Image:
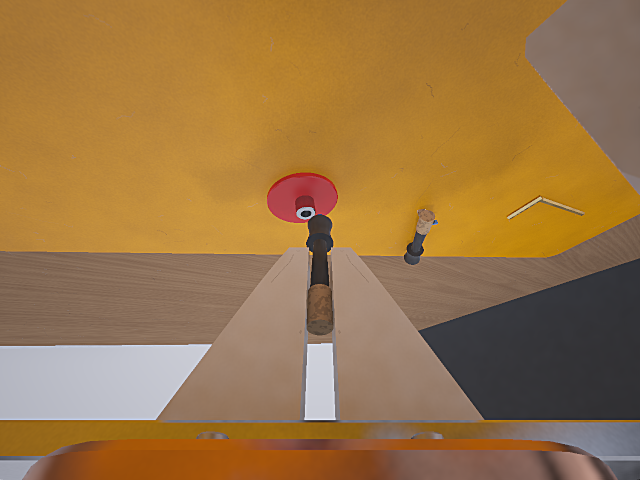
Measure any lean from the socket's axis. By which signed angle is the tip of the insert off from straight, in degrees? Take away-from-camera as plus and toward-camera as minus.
+20.5°

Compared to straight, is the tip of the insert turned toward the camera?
No

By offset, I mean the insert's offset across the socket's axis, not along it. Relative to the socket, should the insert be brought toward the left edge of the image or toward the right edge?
It should be brought toward the left edge.

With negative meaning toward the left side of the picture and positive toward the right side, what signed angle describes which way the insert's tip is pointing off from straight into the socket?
+5.9°

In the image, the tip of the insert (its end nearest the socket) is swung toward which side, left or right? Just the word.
right

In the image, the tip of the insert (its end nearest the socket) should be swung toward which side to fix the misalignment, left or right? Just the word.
left
